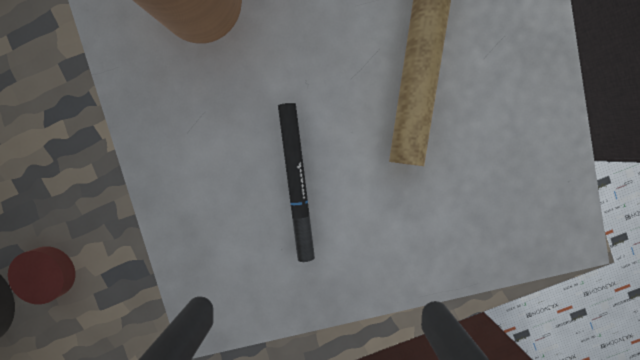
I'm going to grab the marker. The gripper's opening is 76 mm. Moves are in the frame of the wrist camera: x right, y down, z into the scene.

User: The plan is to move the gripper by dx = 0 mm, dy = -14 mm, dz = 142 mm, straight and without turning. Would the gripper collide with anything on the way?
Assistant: No.

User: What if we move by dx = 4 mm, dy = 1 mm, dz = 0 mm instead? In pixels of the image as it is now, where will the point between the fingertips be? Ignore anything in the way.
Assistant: (328, 317)

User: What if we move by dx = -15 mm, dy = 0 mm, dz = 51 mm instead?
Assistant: (291, 269)

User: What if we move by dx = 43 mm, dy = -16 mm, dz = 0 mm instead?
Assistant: (432, 270)

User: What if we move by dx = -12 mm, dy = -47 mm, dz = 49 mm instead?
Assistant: (295, 185)

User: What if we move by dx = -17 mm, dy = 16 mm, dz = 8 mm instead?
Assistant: (274, 344)
